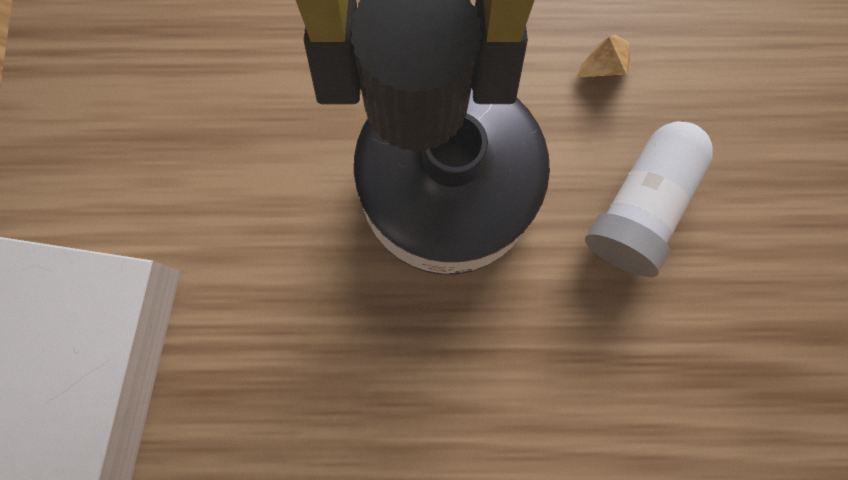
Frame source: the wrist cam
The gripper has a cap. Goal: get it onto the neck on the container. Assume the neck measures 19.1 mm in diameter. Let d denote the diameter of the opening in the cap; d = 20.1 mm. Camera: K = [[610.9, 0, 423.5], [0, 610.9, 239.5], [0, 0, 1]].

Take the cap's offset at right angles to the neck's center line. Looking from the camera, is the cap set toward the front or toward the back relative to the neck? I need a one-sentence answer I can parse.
It is set toward the front.

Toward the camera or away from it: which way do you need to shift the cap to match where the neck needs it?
Away

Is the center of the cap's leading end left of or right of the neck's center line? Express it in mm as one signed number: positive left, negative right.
11

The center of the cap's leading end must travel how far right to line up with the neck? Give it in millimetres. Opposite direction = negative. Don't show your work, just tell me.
11
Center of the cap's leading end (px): (416, 102)
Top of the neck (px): (455, 141)
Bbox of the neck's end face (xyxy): [422, 110, 487, 172]
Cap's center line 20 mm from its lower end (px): (416, 60)
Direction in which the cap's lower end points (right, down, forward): [-0.01, 0.20, 0.98]
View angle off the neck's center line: 21°
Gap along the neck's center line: 34 mm
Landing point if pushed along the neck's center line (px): (417, 151)
